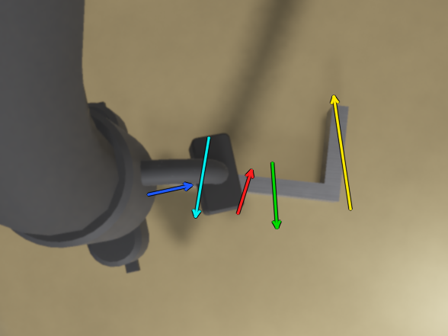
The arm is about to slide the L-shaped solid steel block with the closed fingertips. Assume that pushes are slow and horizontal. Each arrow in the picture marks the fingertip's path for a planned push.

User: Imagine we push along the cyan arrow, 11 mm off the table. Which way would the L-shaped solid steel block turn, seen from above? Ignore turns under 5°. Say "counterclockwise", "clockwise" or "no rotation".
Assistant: counterclockwise

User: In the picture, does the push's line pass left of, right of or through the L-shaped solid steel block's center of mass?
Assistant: Left of it

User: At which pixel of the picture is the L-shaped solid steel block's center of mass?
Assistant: (272, 173)

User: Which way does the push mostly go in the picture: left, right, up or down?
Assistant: down
